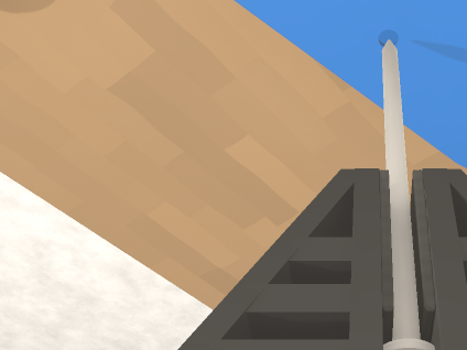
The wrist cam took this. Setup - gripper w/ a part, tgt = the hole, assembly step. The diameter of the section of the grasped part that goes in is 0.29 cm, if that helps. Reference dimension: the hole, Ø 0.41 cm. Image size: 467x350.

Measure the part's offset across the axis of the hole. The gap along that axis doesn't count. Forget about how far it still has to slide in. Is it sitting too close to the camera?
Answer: Yes
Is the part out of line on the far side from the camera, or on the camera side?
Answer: On the camera side, 1.1 mm.
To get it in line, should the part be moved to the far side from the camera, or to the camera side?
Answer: To the far side from the camera, 1.1 mm.
